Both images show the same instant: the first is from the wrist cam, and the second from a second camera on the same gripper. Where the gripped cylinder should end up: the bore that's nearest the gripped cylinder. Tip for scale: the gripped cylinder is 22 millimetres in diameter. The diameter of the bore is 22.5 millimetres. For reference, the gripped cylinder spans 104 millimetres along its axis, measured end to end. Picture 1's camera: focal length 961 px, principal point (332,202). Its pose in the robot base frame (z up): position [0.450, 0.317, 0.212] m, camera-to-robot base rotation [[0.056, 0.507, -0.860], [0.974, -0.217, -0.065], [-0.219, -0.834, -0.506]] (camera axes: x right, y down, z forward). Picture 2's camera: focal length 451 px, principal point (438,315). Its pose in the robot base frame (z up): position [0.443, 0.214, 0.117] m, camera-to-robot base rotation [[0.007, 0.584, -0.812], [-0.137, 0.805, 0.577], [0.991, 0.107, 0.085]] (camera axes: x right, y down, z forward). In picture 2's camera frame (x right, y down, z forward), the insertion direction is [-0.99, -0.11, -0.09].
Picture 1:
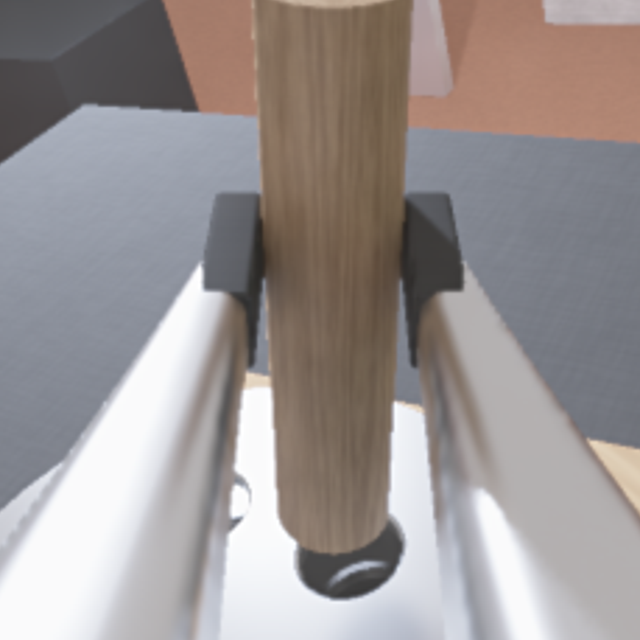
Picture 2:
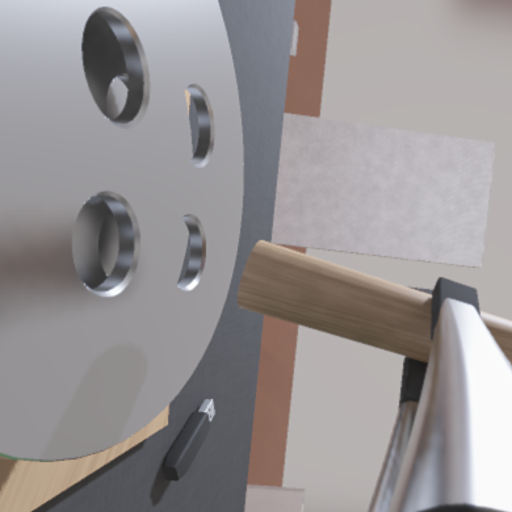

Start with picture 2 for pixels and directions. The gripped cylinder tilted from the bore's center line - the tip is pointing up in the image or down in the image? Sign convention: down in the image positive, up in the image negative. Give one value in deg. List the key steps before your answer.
Tip at (251,274)
50 mm back along its center line: (404,321)
If it were straight, that would be at (411,291)
The difference has a component of 30.6 px down in the image
At about 3.06 px/mm, that's 30.6 / 3.06 = 10.0 mm
Its back end leans asin(10.0 / 50) = 12° that way, so its tip points up in the image
So: -12
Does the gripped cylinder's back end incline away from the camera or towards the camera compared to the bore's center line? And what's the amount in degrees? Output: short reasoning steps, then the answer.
If it were straight, the gripped cylinder would be seen about 72° from end-on
It's seen about 78° from end-on
Its back end leans 78 - 72 = 6° away from the camera, so its tip points towards the camera
So: Away, 6°
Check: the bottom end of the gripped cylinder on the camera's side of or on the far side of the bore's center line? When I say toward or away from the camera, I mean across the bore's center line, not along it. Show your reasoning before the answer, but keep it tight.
Picture 2: tip at (251,274), bore at (189,252)
Picture 1: tip at (332,505), bore at (349,549)
Let g be the gap along the axis, d the offset away from picture 2's camera, and s the offset downward in picture 2
s ≈ 4.5 mm
In picture 2 it looks 17.2 mm out along the axis: 0.91 g + 0.41 d - 0.01 s = 17.2
In picture 1 it looks -0.4 mm across the axis (right is positive): 0.68 d + 0.74 s = -0.4
Solving: g = 21.4 mm, d = -5.5 mm
So: Camera's side
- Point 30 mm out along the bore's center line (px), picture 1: (316,448)
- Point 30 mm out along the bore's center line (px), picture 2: (285,263)
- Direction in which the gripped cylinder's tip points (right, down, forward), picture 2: [-0.94, -0.30, -0.19]
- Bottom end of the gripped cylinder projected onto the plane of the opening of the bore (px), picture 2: (179,265)
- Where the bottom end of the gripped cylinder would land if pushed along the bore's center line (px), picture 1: (355,576)
